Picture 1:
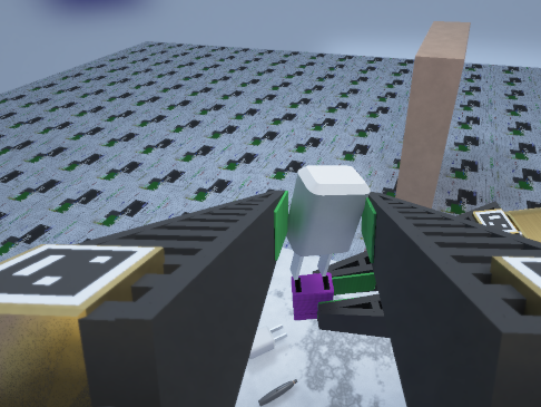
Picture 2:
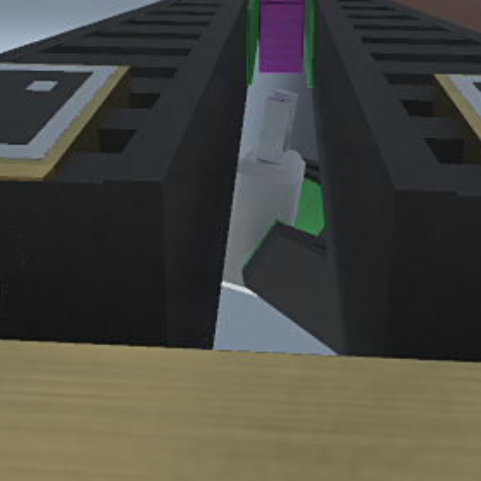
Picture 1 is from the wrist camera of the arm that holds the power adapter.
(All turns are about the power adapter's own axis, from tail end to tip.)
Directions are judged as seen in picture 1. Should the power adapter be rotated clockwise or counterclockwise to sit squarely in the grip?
Clockwise
